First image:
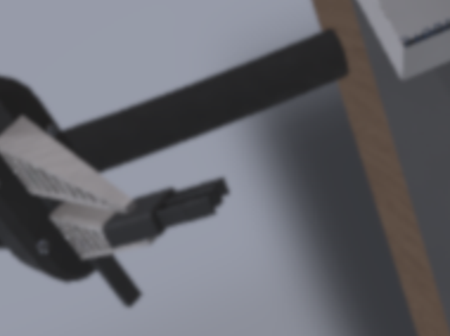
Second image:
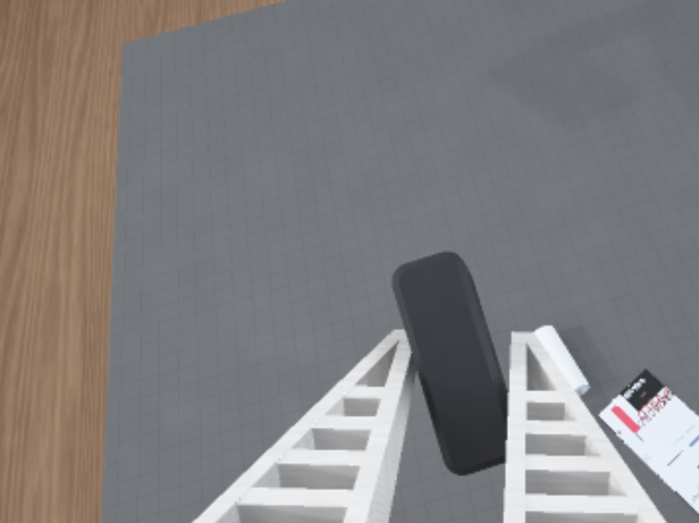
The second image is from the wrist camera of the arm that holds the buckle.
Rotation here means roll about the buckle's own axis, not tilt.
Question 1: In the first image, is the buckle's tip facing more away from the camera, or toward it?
Toward
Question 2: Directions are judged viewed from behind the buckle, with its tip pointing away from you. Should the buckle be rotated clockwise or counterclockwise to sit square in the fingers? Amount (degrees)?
Clockwise, 19 degrees
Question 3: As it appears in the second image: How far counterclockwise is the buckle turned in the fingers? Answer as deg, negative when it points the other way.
19
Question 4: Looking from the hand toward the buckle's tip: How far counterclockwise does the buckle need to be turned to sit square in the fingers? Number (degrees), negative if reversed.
-19
